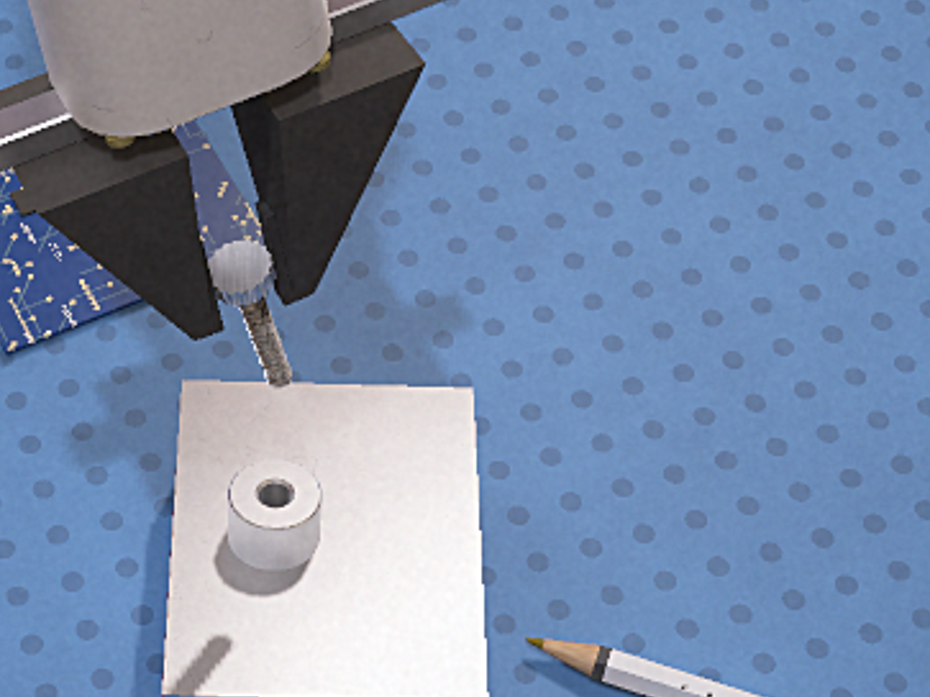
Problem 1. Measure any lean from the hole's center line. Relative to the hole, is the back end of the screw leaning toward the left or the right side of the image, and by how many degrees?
Toward the left side, 13 degrees
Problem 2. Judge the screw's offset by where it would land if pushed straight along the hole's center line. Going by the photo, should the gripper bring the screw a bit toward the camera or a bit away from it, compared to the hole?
A bit away from the camera, 1 mm.
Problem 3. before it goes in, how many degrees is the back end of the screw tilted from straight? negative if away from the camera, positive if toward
+9°
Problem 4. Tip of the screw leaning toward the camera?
No
